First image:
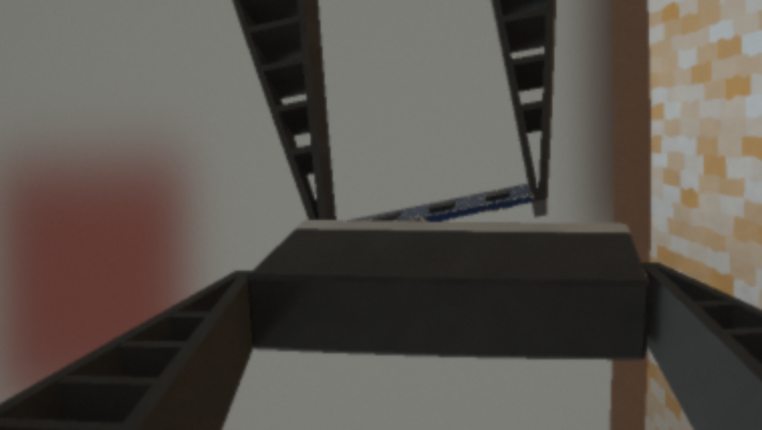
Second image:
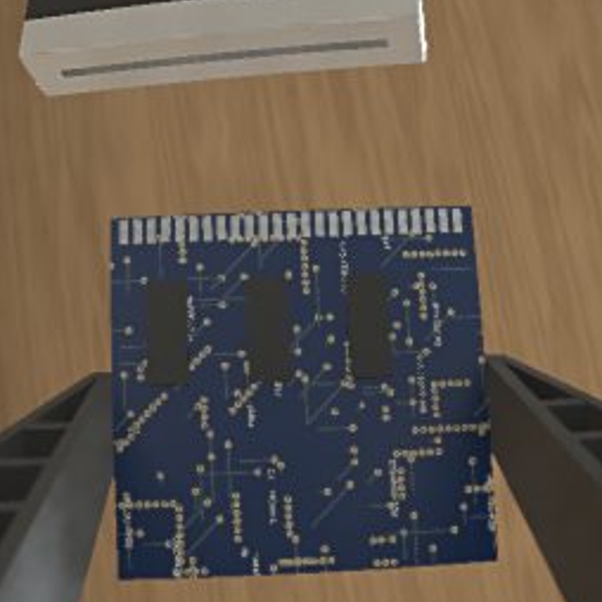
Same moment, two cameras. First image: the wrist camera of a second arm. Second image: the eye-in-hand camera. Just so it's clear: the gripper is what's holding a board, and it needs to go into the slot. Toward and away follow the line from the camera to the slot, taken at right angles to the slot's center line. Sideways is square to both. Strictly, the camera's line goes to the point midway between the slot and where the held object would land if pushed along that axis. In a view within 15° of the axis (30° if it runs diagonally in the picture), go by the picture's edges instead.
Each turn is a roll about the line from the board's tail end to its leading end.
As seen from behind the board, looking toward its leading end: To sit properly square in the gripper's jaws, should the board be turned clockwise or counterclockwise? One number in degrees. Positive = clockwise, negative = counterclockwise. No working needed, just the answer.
-1

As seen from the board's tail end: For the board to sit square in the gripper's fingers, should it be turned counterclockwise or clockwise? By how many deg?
1° counterclockwise

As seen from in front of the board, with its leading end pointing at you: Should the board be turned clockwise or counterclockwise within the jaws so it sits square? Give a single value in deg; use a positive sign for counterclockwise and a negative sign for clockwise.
-1
